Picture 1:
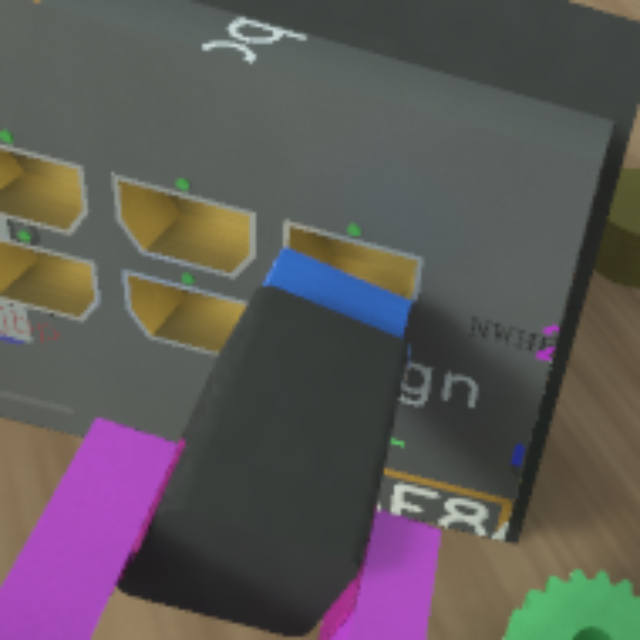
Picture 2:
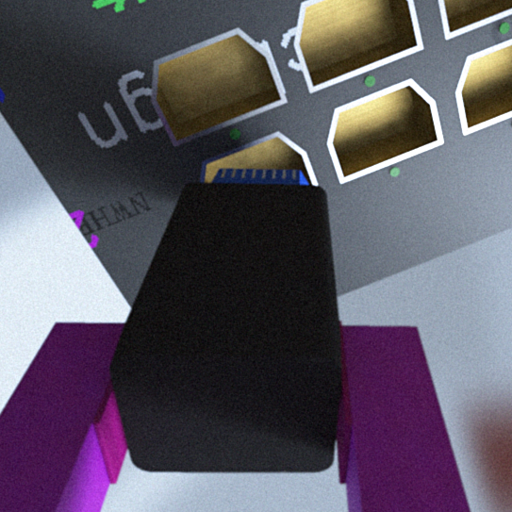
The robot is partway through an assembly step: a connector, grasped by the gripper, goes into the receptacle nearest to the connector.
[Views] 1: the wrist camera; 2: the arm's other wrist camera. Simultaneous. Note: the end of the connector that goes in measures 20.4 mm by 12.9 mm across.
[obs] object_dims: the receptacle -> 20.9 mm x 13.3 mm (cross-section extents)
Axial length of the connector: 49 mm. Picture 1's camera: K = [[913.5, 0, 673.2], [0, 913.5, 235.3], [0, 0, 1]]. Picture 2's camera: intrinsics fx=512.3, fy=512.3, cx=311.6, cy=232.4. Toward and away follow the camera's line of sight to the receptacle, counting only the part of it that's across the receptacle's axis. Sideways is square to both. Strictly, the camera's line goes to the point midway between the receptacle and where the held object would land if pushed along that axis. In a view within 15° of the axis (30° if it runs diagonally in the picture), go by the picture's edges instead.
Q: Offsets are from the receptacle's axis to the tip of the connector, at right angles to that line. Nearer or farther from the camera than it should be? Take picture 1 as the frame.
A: nearer

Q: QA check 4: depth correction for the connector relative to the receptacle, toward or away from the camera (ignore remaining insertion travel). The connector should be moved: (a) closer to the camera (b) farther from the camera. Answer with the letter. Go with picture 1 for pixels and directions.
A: b

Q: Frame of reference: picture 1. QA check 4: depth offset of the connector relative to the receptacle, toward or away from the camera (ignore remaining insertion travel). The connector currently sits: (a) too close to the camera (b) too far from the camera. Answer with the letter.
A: a

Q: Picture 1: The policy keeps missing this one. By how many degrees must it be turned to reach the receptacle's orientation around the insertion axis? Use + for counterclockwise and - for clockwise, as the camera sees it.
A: 20°

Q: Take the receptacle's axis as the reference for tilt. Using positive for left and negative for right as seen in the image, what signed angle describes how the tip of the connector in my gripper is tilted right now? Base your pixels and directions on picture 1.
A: 9°

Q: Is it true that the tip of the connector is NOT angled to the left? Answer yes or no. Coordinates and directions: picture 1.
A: no

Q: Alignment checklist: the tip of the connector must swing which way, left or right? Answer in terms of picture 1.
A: right
